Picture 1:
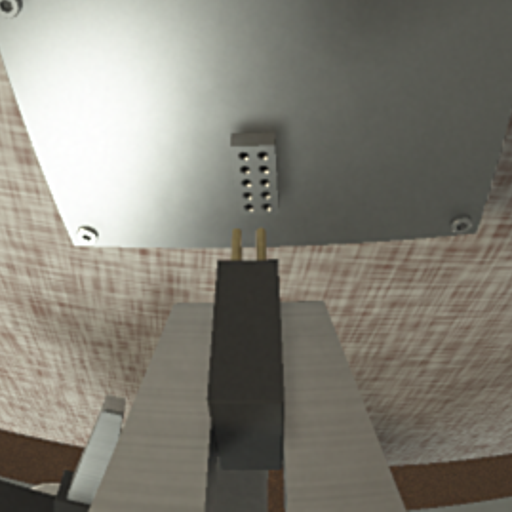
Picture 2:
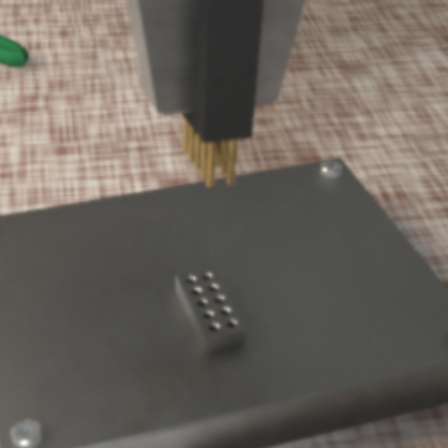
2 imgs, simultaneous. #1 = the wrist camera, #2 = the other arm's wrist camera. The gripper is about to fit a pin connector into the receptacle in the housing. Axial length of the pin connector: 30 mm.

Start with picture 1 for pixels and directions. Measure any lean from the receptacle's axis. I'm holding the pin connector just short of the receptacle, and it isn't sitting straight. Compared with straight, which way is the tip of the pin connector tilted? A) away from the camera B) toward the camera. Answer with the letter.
A
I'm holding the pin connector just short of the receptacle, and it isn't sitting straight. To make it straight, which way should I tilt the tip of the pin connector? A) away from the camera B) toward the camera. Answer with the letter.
B
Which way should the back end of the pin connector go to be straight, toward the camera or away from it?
Away from the camera, by 8°.
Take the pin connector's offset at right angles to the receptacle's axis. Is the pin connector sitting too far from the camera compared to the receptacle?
No
